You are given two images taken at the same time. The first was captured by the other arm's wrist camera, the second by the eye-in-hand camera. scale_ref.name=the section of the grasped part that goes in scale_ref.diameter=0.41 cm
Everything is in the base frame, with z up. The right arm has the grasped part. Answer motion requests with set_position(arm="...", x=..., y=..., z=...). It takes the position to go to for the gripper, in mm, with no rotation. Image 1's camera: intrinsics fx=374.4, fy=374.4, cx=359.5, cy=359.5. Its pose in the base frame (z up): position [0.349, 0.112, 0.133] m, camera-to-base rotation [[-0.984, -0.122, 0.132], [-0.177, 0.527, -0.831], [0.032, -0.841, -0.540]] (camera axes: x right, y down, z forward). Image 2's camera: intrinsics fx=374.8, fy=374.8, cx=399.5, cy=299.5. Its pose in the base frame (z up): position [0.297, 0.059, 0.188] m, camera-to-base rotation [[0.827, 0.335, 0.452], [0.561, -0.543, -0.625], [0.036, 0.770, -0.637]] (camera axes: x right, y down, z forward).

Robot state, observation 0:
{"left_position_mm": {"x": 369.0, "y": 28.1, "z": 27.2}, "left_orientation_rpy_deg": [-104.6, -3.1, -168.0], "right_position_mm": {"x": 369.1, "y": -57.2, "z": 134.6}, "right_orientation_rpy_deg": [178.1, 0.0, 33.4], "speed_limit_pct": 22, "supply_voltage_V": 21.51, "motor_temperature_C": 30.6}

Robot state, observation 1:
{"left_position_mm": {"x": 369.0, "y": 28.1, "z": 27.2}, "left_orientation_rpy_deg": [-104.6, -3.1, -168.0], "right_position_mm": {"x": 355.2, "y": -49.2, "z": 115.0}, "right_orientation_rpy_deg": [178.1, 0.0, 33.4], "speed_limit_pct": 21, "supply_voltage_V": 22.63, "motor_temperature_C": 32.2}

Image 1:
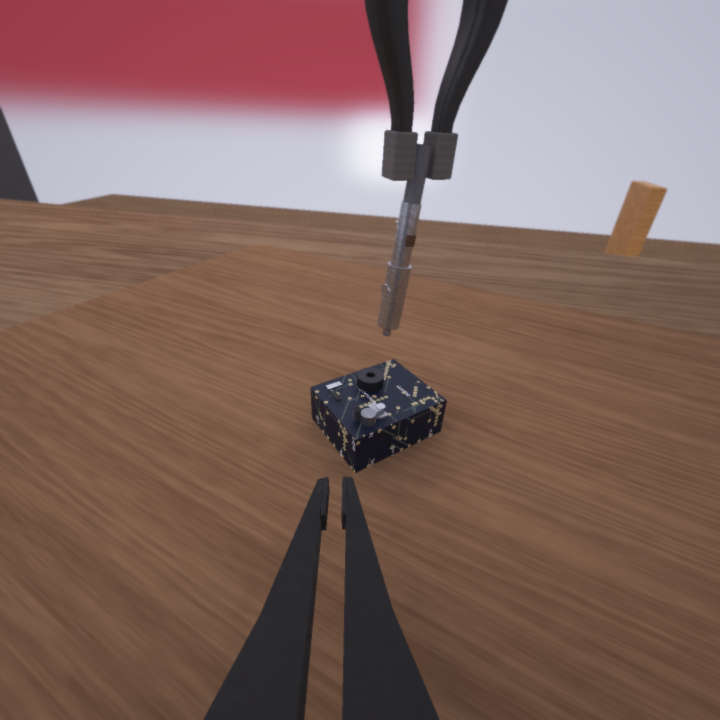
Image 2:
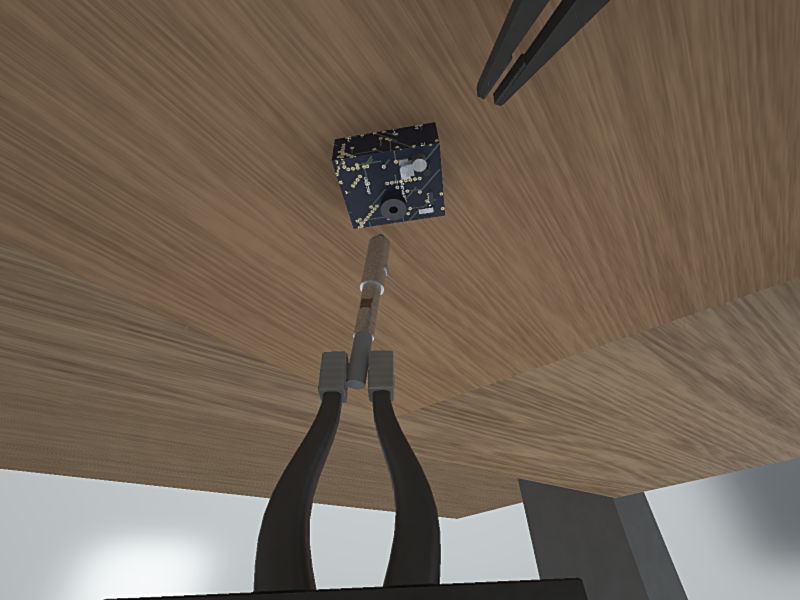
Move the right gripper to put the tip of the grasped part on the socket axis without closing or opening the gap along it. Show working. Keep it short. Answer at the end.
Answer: Now at {"x": 355.2, "y": -49.2, "z": 115.0}
Move by {"x": 5.9, "y": 3.3, "z": 0.0}
x: 355.2 + 5.9 = 361.1
y: -49.2 + 3.3 = -45.9
z: 115.0 + 0.0 = 115.0
Answer: set_position(arm="right", x=361.1, y=-45.9, z=115.0)
